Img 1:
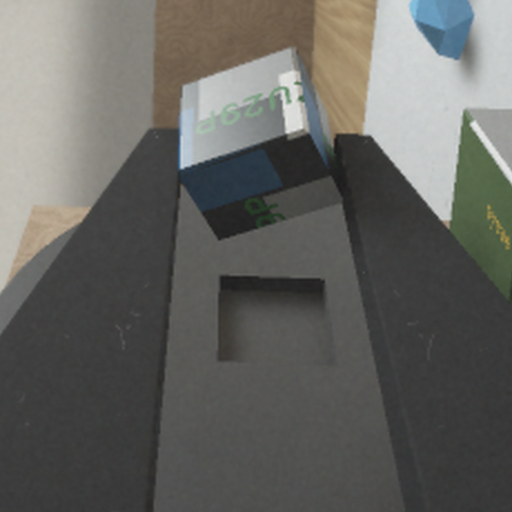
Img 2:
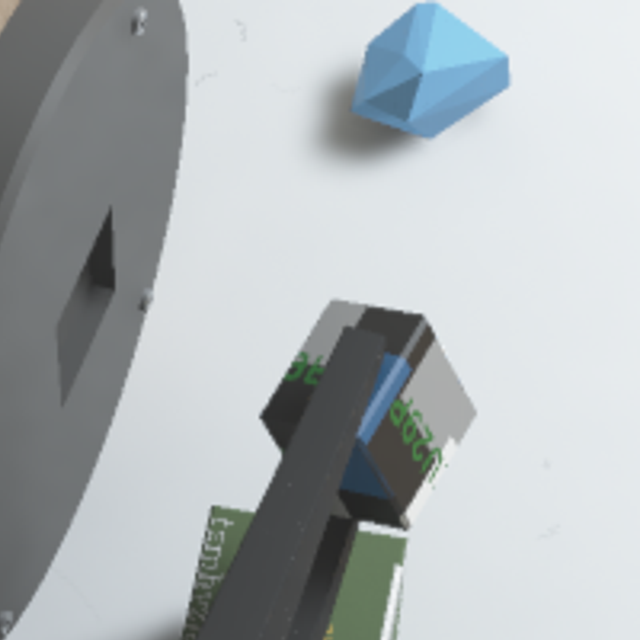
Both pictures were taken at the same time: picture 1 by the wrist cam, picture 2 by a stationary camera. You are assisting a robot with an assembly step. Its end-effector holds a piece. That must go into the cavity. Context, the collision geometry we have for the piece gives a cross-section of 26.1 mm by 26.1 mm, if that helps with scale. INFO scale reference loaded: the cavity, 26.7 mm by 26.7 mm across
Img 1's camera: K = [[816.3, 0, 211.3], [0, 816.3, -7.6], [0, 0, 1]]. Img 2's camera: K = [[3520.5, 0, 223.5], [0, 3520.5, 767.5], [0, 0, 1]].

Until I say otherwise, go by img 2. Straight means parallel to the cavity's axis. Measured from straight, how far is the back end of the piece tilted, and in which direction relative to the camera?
26°, toward the camera
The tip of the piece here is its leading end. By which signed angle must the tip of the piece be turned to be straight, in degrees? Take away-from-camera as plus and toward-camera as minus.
-26°
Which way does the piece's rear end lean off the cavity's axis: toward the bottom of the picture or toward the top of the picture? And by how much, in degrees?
Up, 5°
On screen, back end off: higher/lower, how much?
Higher, 5°
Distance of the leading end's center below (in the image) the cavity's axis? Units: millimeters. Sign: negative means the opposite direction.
3.9
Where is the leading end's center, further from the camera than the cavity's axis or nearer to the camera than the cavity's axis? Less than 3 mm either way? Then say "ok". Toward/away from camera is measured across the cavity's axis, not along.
Nearer
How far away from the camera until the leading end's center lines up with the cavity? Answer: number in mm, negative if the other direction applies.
5.2
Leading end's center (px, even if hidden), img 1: (276, 175)
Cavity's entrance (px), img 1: (274, 317)
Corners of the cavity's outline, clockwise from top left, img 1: (219, 275), (324, 278), (337, 366), (217, 361)
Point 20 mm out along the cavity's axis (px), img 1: (279, 251)
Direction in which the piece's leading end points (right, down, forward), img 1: [0.40, 0.77, 0.49]
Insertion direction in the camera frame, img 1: [-0.03, 0.91, 0.40]
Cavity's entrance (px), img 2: (86, 308)
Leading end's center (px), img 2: (320, 405)
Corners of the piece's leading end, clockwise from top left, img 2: (327, 304), (378, 394), (312, 503), (259, 415)
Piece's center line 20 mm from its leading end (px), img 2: (415, 424)
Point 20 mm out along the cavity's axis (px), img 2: (193, 341)
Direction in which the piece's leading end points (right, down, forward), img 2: [-0.79, -0.22, 0.57]
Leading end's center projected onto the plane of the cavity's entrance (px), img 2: (73, 328)
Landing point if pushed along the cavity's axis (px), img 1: (265, 337)
